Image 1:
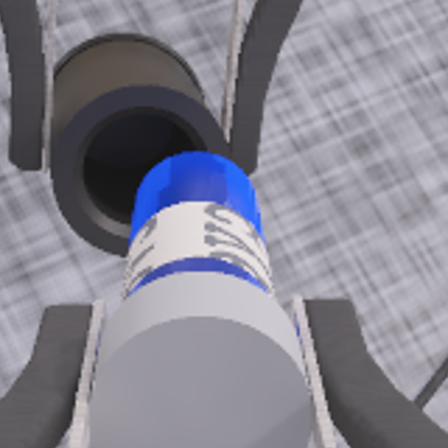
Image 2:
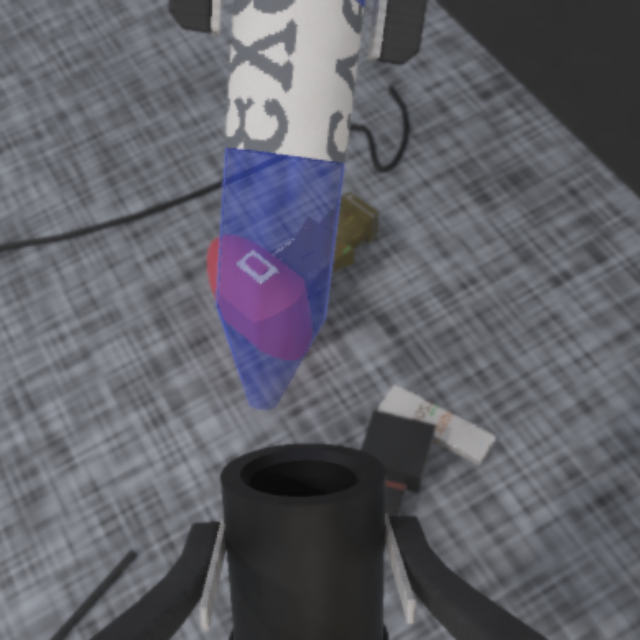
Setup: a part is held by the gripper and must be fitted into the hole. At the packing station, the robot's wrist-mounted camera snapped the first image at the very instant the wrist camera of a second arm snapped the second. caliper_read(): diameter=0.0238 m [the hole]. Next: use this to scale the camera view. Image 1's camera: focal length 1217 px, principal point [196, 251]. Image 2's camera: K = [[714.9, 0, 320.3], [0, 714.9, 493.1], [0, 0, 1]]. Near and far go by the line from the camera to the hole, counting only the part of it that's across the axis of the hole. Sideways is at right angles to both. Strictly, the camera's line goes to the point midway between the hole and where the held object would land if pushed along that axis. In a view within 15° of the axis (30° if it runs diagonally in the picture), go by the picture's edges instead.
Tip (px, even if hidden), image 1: [195, 179]
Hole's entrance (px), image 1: [142, 173]
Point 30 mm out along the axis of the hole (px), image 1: [160, 224]
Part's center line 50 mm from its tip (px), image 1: [197, 276]
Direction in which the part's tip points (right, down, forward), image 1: [-0.01, -0.35, 0.94]
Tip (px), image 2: [262, 405]
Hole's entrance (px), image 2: [303, 471]
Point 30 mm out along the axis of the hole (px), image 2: [298, 335]
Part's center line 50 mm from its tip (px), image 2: [287, 136]
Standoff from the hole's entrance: 0.0167 m
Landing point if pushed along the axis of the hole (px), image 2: [266, 480]
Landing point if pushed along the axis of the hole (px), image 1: [183, 153]

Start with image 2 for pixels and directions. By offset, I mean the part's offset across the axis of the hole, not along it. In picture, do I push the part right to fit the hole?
Yes

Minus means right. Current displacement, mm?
8.1 mm

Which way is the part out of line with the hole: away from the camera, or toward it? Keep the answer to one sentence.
It is out of line toward the camera.

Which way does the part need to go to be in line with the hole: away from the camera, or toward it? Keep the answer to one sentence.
It needs to go away from the camera.

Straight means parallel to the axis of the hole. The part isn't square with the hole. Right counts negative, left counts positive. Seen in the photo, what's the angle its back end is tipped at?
-8.1°

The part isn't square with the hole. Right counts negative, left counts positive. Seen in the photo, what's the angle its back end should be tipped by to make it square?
8.1°

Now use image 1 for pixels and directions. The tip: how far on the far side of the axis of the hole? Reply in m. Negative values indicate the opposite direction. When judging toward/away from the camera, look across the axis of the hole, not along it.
-0.0006
